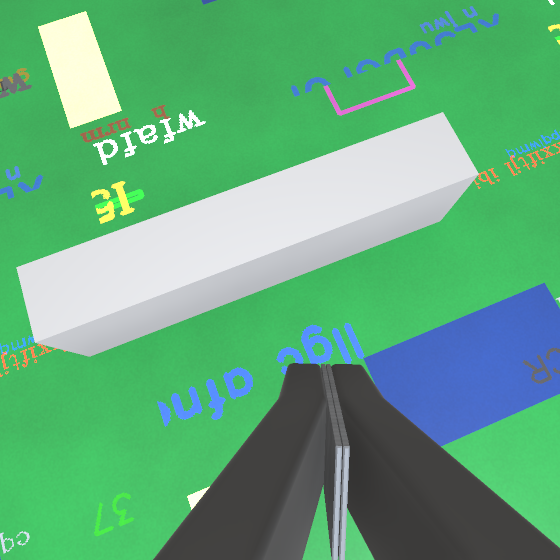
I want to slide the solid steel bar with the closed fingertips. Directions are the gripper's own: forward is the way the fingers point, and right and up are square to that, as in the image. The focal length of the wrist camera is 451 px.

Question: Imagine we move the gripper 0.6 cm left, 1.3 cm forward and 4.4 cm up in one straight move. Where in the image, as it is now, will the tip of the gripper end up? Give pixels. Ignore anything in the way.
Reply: (303, 239)

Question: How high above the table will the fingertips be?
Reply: 2.0 cm

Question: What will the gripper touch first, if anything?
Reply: The solid steel bar

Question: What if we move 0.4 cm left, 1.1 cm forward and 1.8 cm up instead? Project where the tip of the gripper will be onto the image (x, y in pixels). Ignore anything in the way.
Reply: (309, 328)

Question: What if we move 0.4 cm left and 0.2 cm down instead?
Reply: (309, 412)

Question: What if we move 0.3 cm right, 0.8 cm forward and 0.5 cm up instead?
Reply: (333, 376)

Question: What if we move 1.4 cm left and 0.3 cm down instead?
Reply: (272, 415)

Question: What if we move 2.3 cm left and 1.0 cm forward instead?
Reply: (244, 387)
